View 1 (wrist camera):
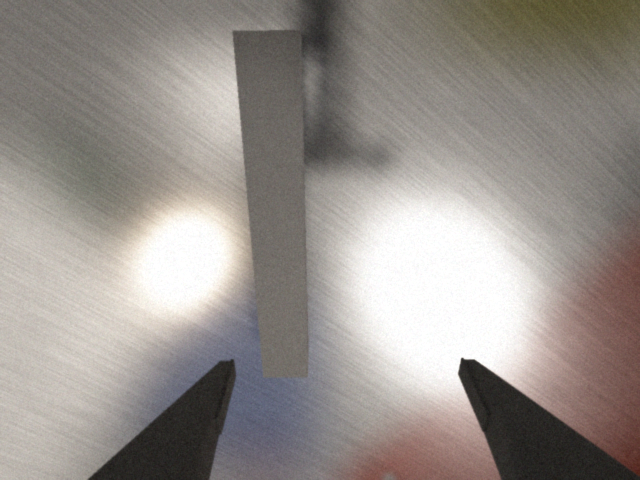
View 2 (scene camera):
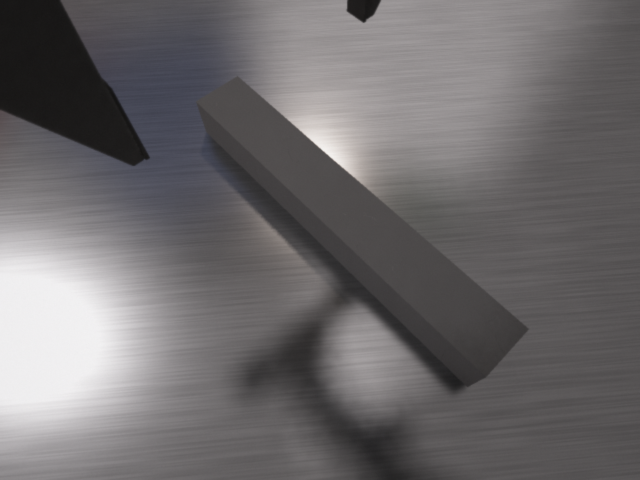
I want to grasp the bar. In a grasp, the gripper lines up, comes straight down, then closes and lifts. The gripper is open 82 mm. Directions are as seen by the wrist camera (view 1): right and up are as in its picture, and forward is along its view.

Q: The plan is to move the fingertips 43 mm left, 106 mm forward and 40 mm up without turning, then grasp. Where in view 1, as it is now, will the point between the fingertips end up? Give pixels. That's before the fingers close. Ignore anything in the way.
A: (267, 249)

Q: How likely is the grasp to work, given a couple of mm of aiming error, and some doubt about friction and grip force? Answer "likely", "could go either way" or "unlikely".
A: likely
